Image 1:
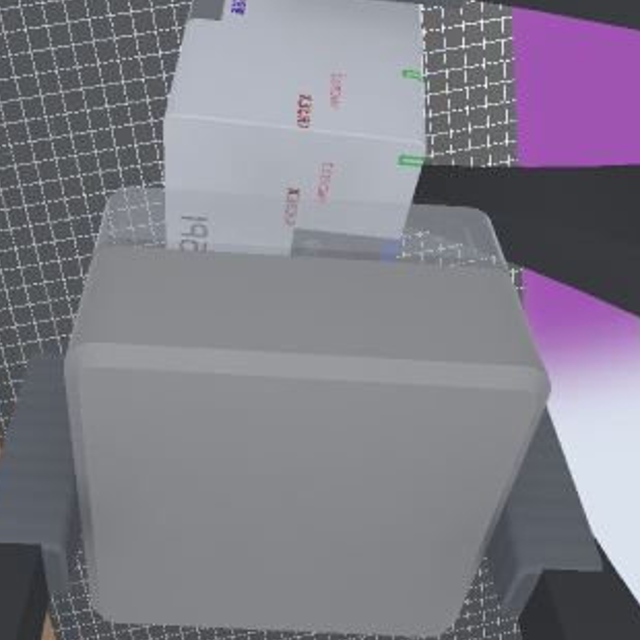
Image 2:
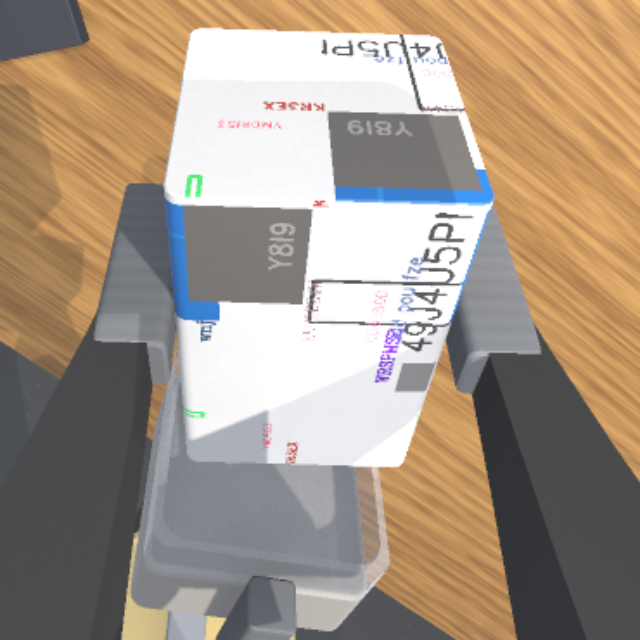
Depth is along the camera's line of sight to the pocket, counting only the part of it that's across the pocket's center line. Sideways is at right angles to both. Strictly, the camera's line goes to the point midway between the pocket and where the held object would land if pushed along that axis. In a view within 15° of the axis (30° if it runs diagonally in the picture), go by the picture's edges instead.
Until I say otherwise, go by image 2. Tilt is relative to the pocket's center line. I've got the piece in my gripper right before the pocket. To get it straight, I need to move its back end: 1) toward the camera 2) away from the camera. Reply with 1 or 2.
2
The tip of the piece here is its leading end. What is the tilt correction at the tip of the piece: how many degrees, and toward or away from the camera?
9° toward the camera
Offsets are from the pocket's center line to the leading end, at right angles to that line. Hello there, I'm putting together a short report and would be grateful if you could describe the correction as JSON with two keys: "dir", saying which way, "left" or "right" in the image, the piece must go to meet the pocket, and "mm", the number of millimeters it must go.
{"dir": "right", "mm": 3.3}
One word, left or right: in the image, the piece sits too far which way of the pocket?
left
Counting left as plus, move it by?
-3.3 mm
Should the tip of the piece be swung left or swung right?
It should be swung left.
